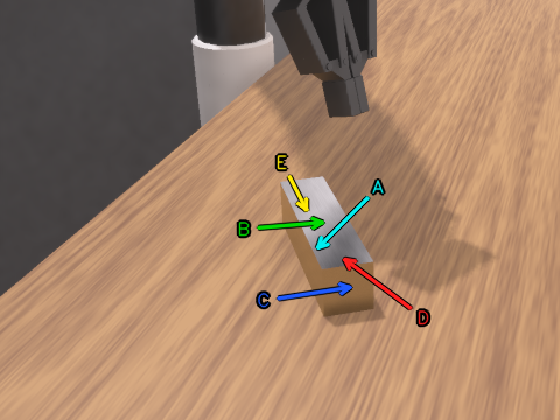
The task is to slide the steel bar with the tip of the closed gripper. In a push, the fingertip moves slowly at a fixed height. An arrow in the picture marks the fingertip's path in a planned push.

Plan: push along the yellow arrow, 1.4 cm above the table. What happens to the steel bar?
It slides along with almost no turn.

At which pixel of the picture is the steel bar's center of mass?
(323, 240)

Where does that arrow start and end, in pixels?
From (289, 176) to (306, 209)
